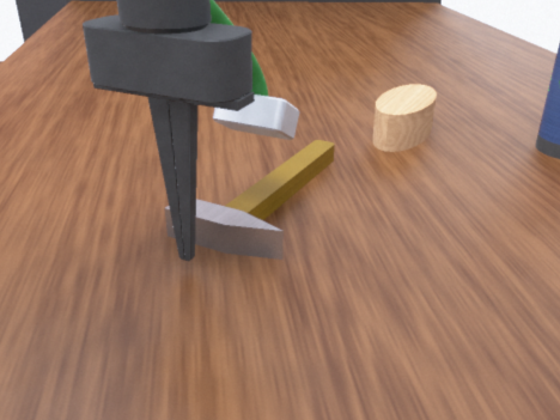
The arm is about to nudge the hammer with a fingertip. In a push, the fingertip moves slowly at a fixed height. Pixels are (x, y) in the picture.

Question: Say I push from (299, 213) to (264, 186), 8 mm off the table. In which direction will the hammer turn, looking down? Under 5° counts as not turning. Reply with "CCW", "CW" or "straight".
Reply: CCW
